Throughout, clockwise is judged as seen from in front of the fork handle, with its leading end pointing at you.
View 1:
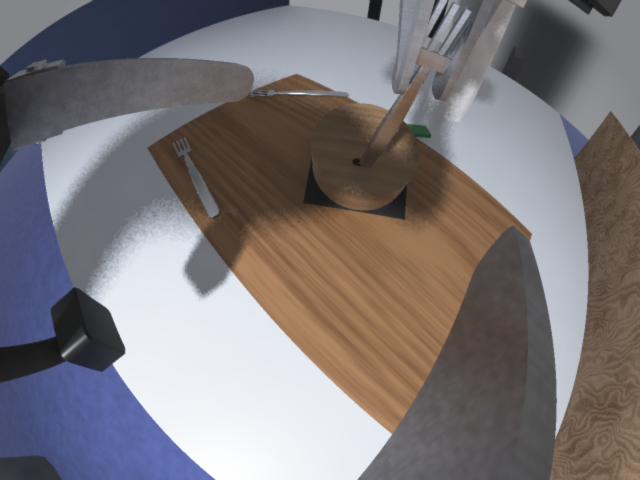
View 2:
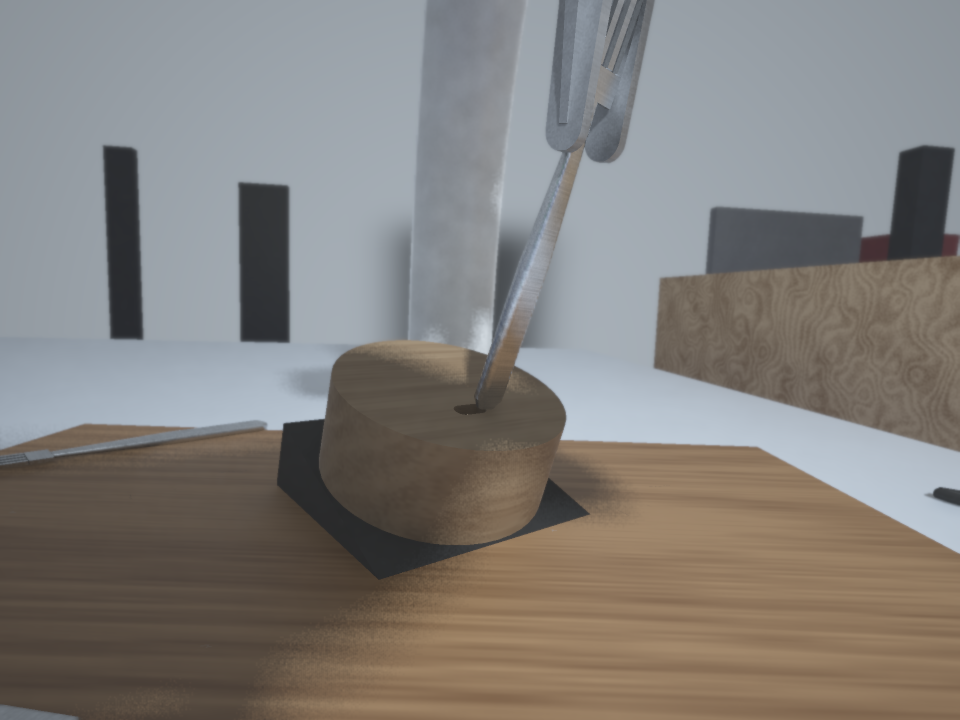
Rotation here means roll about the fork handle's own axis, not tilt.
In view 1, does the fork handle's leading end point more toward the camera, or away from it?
Away
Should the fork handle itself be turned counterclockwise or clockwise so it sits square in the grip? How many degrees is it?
Clockwise, 7 deg
